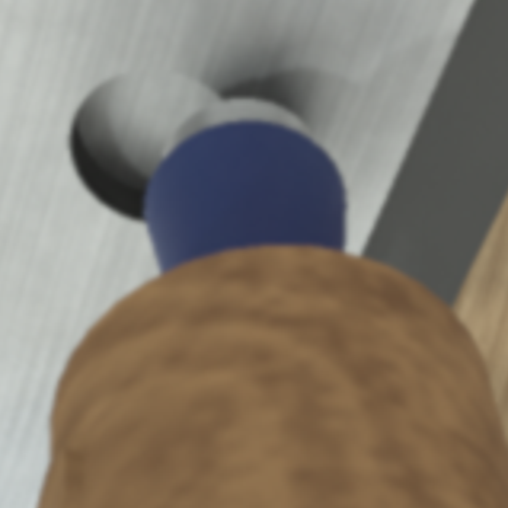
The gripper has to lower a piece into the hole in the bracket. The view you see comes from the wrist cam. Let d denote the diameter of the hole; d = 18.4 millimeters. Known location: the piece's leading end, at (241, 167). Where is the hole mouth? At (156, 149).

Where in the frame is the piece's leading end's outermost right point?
(316, 174)
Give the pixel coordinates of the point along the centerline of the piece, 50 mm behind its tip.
(280, 487)
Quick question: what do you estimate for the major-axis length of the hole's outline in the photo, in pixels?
176 px
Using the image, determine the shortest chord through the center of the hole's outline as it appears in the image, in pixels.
152 px
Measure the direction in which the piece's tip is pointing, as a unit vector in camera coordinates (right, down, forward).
[-0.11, -0.66, 0.75]
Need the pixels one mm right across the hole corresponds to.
9.6
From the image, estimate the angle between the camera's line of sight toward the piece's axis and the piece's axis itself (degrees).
31.1°
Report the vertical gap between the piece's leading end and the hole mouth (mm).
5 mm
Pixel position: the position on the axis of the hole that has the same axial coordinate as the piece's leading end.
(153, 172)
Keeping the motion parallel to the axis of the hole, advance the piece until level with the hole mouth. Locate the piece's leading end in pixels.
(243, 144)
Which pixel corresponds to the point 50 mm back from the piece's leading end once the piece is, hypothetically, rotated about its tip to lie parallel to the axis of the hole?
(212, 479)
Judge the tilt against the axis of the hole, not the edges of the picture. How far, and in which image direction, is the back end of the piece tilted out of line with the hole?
6.4° to the right
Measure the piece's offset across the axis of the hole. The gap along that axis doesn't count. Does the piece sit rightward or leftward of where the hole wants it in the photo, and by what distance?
Rightward, 9 mm
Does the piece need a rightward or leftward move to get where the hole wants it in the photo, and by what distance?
Leftward, 9 mm
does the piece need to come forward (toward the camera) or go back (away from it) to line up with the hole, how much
back, 2 mm
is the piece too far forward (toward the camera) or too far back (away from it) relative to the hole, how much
too far forward, 2 mm
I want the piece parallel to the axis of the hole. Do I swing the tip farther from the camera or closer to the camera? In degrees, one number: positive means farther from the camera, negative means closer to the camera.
0.2
